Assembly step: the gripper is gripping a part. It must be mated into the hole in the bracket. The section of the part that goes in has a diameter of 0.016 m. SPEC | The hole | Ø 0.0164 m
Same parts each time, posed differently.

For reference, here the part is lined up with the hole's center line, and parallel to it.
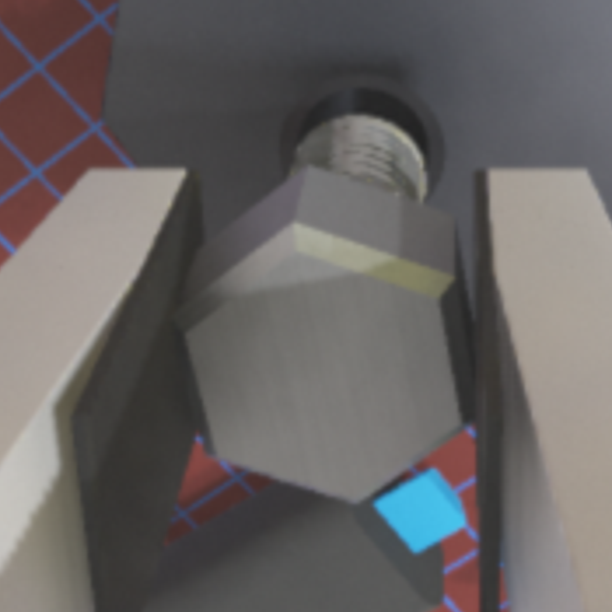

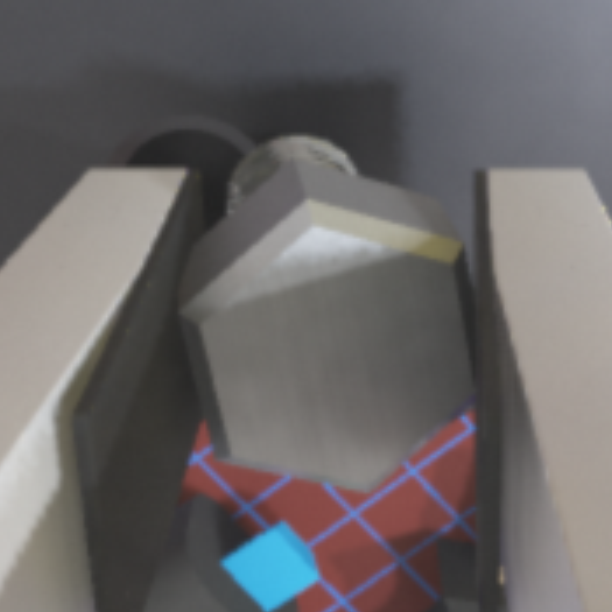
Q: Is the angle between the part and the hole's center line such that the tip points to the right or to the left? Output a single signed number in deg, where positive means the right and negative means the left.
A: -6

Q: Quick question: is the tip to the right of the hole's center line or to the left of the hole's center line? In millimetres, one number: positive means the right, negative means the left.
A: 12

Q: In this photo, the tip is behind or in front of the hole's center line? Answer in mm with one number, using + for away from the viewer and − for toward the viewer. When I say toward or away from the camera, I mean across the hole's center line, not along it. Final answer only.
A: -3

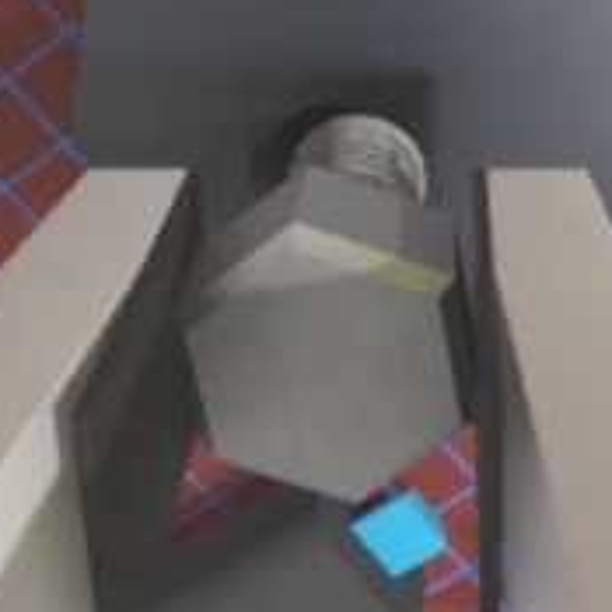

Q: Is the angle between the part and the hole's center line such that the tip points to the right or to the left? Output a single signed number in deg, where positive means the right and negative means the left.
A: 0

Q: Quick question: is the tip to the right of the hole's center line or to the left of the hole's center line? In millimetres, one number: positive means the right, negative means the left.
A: 3

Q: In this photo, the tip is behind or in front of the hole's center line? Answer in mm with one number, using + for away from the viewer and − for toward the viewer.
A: -1

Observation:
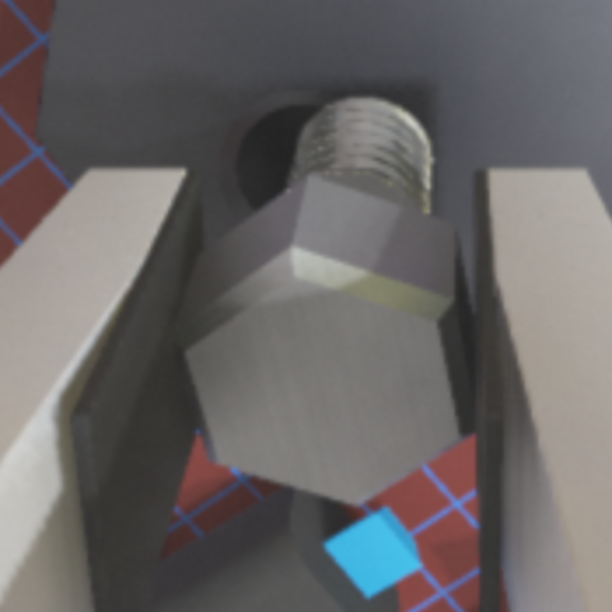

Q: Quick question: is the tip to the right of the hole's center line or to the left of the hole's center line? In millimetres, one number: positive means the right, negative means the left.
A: 6

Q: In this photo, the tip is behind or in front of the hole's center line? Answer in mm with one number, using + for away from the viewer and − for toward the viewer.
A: -5

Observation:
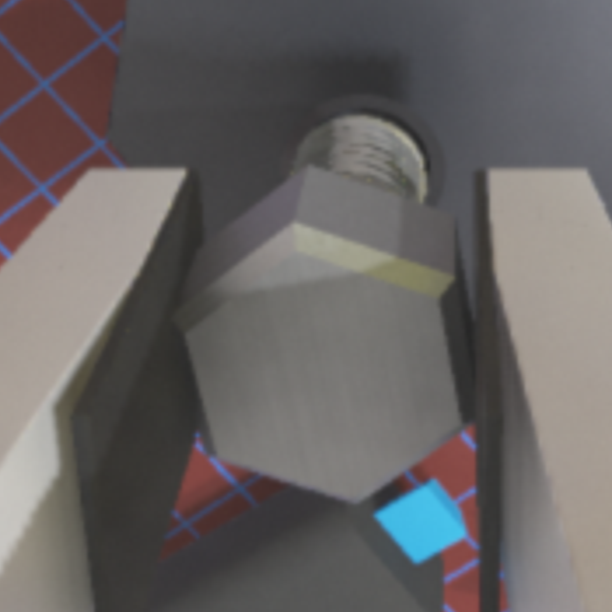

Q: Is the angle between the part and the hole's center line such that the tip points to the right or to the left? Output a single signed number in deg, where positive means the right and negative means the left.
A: 0

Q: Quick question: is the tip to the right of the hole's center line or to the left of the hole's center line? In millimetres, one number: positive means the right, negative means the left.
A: -1

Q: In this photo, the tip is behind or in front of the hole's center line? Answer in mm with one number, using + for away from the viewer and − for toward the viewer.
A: -3

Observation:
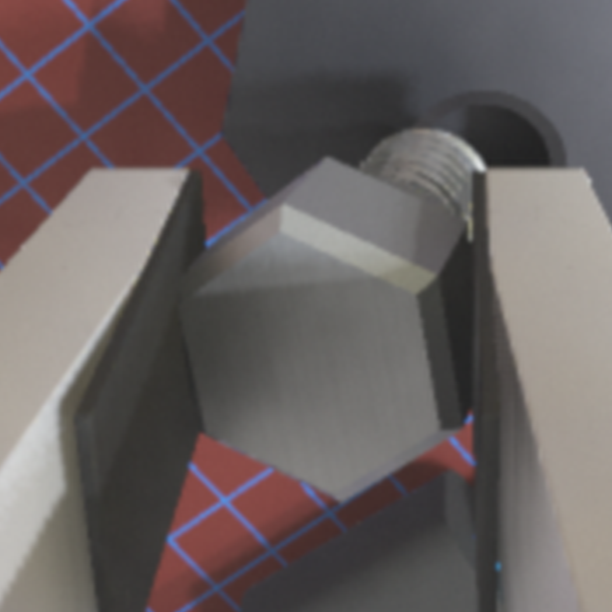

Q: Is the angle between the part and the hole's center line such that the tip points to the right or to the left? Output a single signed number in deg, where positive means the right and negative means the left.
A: 13

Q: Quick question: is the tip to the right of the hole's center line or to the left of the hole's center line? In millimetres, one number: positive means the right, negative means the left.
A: -7

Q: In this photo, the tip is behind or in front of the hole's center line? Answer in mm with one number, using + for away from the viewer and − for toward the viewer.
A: 0

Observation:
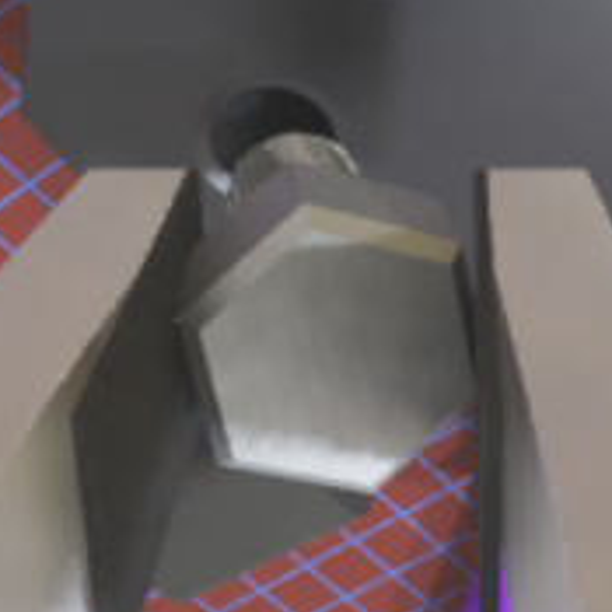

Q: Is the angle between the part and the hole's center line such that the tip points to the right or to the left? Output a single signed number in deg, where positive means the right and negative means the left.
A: -9

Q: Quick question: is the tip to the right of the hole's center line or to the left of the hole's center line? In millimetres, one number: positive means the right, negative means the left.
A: 4

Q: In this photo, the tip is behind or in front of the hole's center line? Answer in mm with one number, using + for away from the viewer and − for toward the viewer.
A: -3

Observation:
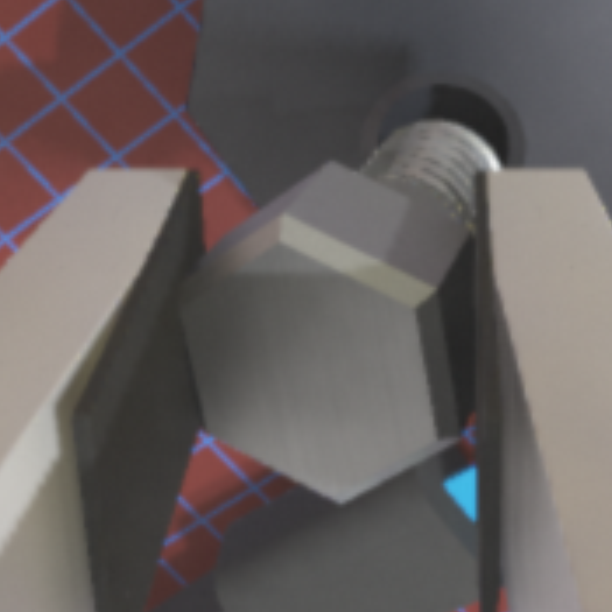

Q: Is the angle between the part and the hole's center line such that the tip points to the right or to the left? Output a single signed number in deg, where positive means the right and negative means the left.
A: 14

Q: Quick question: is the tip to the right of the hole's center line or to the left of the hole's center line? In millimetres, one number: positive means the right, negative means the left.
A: 0

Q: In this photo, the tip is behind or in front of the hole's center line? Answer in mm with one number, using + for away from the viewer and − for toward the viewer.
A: 0
